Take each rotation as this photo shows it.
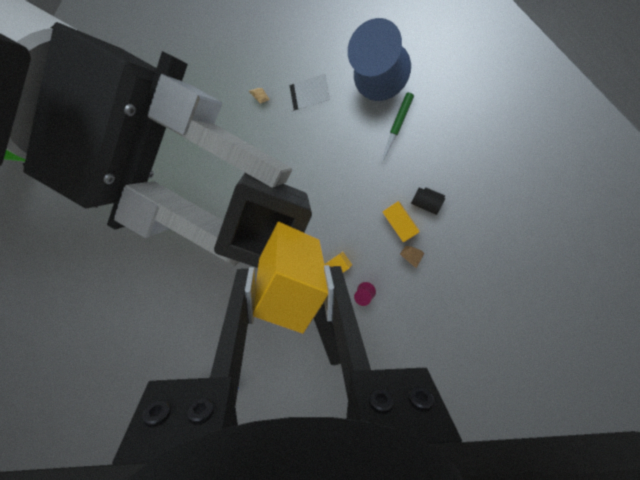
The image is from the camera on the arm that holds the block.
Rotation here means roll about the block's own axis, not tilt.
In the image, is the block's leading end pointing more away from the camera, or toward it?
Away
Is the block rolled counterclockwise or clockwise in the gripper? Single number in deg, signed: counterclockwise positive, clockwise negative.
-27
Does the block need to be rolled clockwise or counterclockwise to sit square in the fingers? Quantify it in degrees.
Counterclockwise, 27°
